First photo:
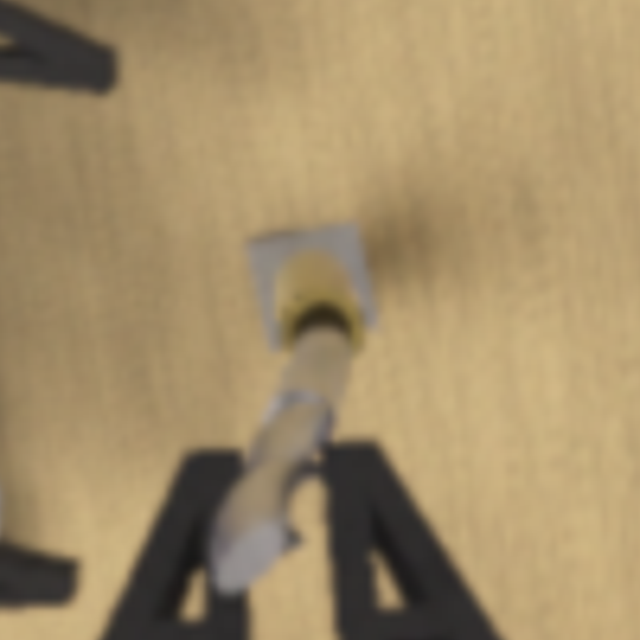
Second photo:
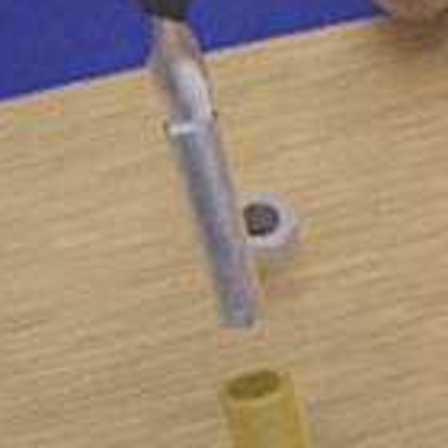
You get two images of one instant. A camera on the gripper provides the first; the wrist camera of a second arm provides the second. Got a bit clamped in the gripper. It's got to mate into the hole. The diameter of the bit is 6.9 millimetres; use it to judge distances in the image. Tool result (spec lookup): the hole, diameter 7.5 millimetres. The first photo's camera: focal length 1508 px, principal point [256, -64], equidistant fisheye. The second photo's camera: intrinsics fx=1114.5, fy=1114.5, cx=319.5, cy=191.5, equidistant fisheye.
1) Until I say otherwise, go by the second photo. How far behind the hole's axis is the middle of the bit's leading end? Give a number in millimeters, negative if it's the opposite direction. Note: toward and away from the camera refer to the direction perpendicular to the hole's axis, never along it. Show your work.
The second photo: leading end at [241, 318], hole at [254, 385]
The first photo: leading end at [323, 356], hole at [322, 332]
Let g be the gap along the axis, d the offset away from the second photo's camera, and s the offset to the right in the second photo
s ≈ 0.6 mm
In the second photo it looks 8.9 mm out along the axis: 0.89 g + 0.45 d = 8.9
In the first photo it looks -0.4 mm across the axis (right is positive): 0.99 d - 0.16 s = -0.4
Solving: g = 10.2 mm, d = -0.3 mm
Answer: -0.3

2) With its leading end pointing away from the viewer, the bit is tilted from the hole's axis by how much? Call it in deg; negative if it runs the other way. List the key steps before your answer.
If it were straight, the bit would be seen about 67° from end-on
It's seen about 60° from end-on
Its tail end leans 67 - 60 = 7° toward the viewer, so its leading end points away from the viewer
Answer: +7
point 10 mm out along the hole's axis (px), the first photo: [326, 351]
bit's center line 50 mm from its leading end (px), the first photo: [272, 497]
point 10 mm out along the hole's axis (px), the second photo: [237, 319]
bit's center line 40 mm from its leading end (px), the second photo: [167, 29]
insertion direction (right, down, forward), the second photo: [0.21, 0.93, 0.30]
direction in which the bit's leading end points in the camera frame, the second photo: [0.19, 0.89, 0.42]
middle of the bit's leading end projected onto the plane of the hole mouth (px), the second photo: [259, 385]
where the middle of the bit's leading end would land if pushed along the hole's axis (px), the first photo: [319, 336]

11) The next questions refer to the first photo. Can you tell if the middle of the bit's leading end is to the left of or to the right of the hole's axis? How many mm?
left, 0.3 mm

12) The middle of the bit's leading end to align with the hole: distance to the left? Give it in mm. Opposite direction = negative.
-0.3
